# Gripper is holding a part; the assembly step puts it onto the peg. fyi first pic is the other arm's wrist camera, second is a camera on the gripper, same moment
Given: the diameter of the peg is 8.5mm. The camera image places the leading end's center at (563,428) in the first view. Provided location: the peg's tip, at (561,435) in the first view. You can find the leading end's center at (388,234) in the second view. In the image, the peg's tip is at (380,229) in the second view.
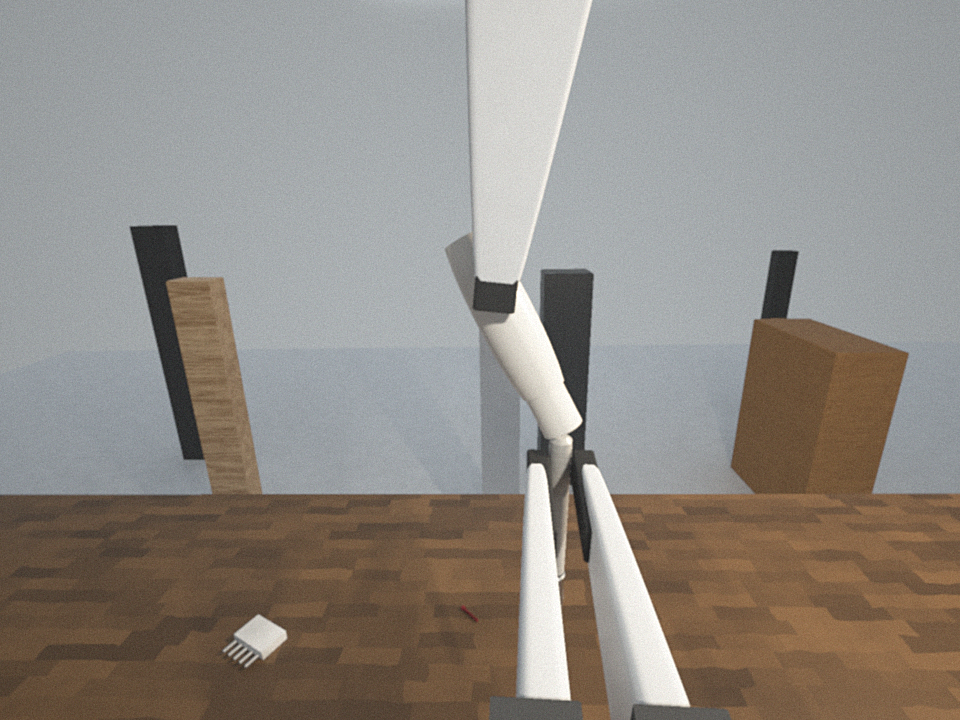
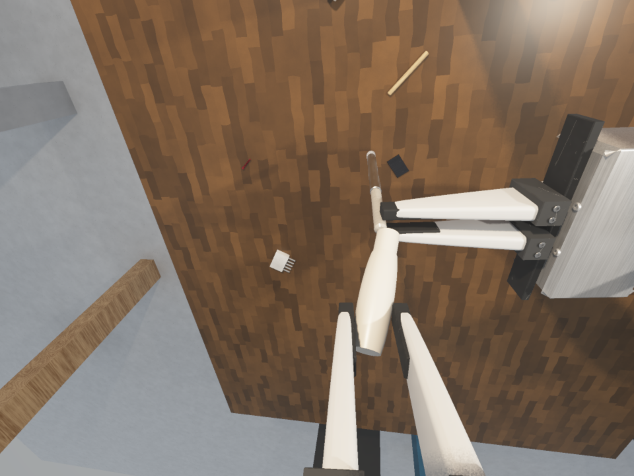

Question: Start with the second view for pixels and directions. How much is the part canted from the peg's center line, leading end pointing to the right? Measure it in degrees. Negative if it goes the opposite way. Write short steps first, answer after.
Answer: Leading end at (388,234)
50 mm back along its center line: (374,305)
If it were straight, that would be at (396,282)
The difference has a component of 25.6 px to the left
At about 1.84 px/mm, that's 25.6 / 1.84 = 13.9 mm
Its tail end leans asin(13.9 / 50) = 16° that way, so its leading end points to the right
=> +16

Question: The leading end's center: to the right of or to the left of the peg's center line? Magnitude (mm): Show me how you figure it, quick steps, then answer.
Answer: Leading end at (388,234), peg at (380,229)
Gap along the axis ≈ 5.4 mm
Pushed straight on, it lands at (387,229)
Its miss has a component of 6.9 px to the right
Scale that way ≈ 1.52 px/mm
Offset = 6.9 / 1.52 = 4.5 mm
=> 4.5 mm right

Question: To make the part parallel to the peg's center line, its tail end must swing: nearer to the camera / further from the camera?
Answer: nearer
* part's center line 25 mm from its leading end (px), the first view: (531,368)
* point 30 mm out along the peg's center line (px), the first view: (565,361)
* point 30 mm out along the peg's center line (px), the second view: (383,255)
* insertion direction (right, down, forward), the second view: [0.11, -0.52, 0.85]
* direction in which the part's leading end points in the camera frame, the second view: [0.26, -0.84, 0.47]
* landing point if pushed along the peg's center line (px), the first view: (562,442)
